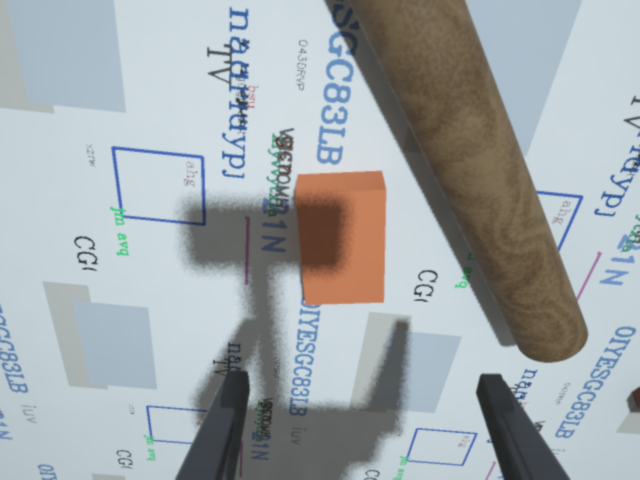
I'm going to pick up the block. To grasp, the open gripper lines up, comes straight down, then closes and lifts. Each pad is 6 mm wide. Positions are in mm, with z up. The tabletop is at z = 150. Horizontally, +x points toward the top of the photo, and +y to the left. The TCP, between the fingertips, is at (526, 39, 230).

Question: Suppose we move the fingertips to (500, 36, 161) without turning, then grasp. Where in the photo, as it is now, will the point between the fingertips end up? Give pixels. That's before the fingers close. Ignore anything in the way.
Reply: (357, 299)

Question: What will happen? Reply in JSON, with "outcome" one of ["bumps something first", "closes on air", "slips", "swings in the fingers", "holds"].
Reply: {"outcome": "slips"}

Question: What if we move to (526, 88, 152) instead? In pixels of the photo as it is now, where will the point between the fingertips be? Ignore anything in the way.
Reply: (236, 235)

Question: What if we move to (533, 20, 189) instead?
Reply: (412, 276)
